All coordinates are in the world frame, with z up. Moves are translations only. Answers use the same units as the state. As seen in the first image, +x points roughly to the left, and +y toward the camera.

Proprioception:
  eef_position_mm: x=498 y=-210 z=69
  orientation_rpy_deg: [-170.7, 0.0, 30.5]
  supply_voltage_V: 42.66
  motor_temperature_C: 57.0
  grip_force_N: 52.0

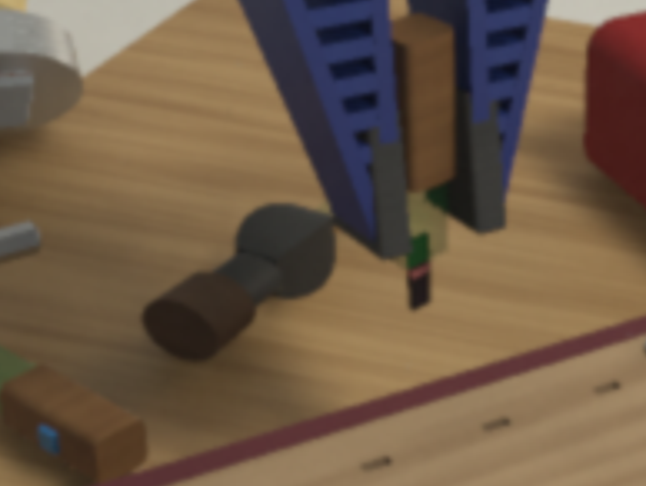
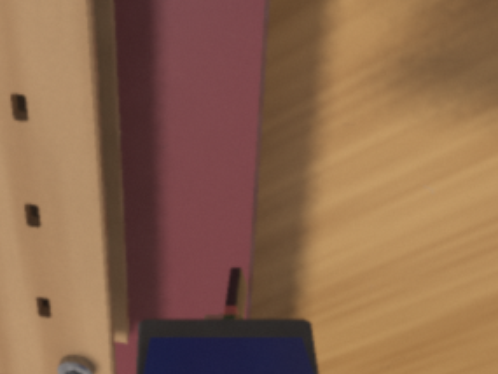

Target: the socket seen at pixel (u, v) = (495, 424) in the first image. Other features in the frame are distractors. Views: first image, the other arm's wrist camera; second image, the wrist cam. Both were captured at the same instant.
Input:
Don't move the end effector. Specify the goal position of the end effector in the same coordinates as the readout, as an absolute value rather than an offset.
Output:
x=498 y=-210 z=69
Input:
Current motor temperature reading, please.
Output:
57.0 C
